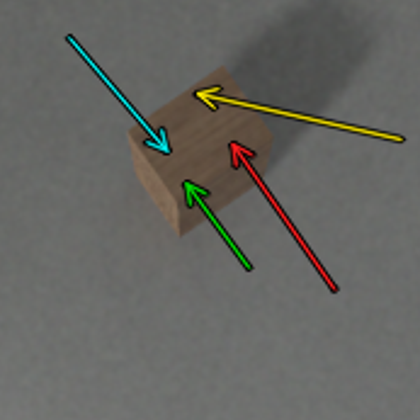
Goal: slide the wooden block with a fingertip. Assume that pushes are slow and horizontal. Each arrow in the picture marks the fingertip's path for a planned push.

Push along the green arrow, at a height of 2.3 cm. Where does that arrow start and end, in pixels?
From [249, 267] to [186, 183]

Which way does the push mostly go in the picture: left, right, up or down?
up

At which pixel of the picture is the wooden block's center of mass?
[199, 157]

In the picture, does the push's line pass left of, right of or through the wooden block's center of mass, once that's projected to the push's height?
Left of it

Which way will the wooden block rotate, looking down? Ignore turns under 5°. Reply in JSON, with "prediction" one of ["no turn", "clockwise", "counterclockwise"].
{"prediction": "clockwise"}
